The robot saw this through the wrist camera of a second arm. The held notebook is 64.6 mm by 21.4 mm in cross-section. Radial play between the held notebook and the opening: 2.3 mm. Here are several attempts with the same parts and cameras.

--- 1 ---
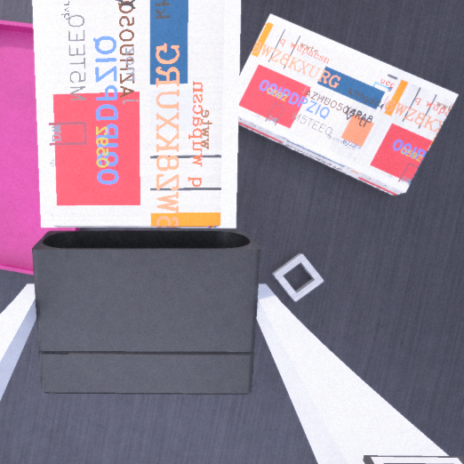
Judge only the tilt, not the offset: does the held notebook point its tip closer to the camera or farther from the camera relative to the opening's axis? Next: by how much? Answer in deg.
6° closer
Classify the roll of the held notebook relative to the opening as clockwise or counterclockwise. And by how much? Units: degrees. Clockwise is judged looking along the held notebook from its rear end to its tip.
5° clockwise
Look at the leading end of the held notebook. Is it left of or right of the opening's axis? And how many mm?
2.7 mm left

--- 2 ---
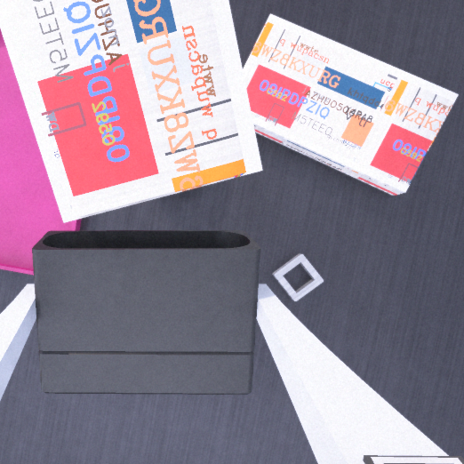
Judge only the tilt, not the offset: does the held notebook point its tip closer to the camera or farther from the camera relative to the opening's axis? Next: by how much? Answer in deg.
2° farther
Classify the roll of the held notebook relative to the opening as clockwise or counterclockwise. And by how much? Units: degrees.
2° clockwise
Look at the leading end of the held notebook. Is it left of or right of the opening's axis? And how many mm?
4.4 mm right

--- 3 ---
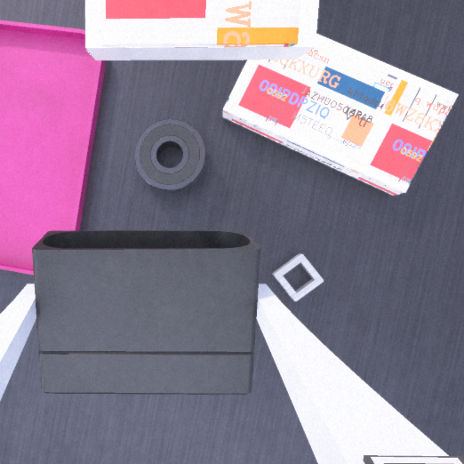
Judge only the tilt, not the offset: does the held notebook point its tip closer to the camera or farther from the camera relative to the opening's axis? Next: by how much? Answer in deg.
2° closer
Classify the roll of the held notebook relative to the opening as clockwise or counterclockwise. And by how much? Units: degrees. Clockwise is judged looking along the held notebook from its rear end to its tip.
2° clockwise
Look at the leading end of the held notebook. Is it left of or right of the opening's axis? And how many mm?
15.0 mm right

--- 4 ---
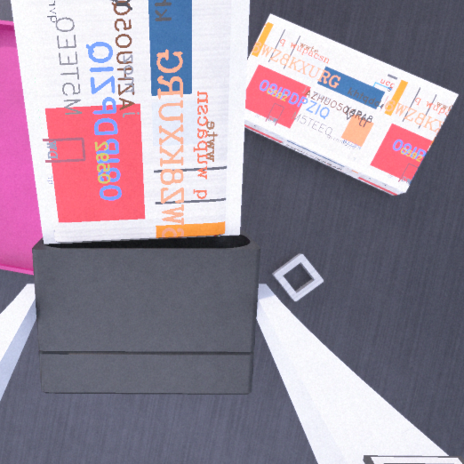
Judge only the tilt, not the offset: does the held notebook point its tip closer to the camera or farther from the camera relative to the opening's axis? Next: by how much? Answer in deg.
9° farther
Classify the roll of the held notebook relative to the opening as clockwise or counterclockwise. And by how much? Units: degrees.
1° counterclockwise
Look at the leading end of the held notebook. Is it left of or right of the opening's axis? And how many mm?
2.1 mm left

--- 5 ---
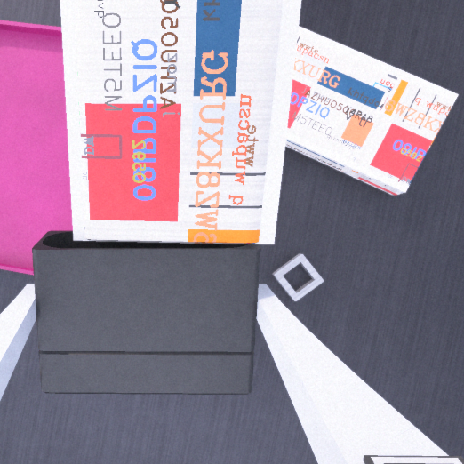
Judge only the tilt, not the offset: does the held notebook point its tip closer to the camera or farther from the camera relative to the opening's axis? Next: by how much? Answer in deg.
7° farther
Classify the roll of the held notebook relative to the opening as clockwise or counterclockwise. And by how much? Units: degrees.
3° clockwise
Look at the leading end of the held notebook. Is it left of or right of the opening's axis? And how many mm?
8.4 mm right

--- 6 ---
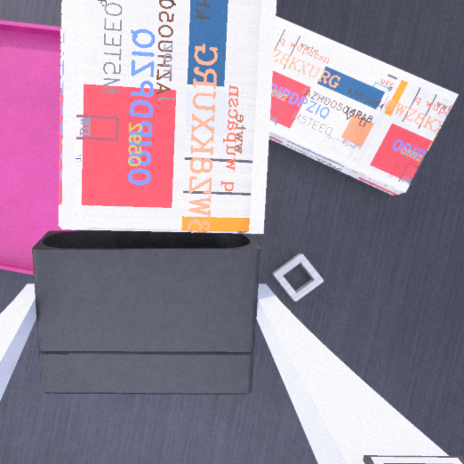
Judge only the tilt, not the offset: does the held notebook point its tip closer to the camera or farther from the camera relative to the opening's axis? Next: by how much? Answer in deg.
9° closer
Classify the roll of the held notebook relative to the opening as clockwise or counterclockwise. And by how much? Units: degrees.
10° counterclockwise
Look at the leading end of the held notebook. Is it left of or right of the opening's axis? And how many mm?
4.0 mm right

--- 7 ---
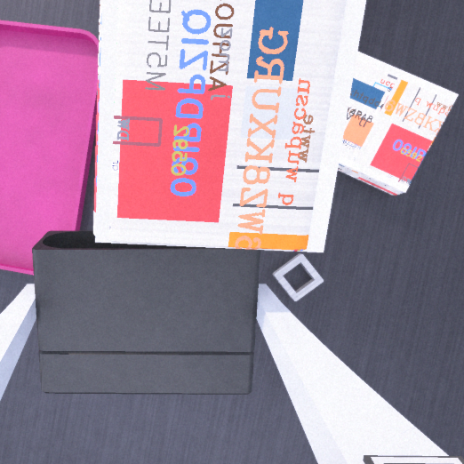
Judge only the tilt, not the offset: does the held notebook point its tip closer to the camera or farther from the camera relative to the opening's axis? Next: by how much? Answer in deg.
1° farther
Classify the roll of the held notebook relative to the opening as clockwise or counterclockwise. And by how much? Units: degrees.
3° counterclockwise
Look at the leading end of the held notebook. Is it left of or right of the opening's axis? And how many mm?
18.0 mm right

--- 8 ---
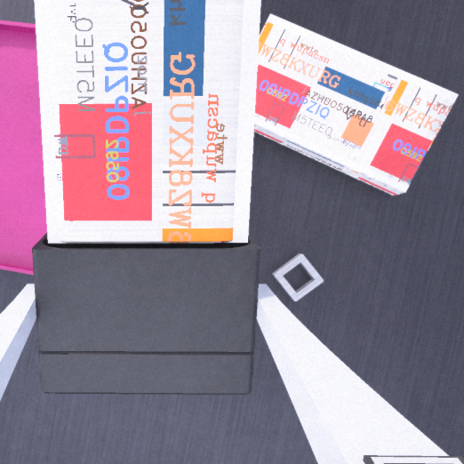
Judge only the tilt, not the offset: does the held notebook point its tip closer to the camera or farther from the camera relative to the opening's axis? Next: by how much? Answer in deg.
0°
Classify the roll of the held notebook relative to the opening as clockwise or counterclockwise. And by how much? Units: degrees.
0°
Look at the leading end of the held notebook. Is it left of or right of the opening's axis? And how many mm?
0.0 mm
